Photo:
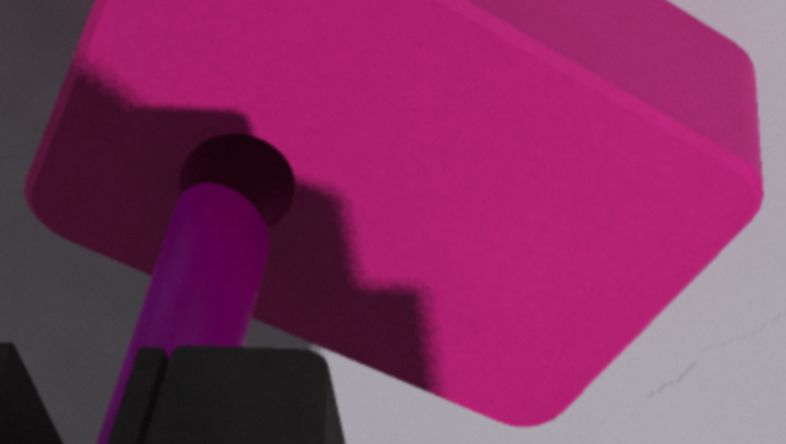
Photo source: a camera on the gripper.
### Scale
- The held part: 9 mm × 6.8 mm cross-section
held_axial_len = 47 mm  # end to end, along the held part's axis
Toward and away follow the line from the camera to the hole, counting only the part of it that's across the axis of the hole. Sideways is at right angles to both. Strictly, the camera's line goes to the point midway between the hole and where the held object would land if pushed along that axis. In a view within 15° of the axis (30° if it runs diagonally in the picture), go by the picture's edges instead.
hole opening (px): [237, 187]
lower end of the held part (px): [223, 228]
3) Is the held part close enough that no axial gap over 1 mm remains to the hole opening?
no
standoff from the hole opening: 3 mm
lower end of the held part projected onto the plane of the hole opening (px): [231, 202]
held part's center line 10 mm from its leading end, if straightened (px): [194, 325]
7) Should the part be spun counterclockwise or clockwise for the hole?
Clockwise
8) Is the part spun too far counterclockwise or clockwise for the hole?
Counterclockwise
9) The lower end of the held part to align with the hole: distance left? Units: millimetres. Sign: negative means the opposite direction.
0
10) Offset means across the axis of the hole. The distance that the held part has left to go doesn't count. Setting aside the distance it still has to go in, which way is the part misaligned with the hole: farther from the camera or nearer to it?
Farther
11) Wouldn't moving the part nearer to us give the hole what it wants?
Yes
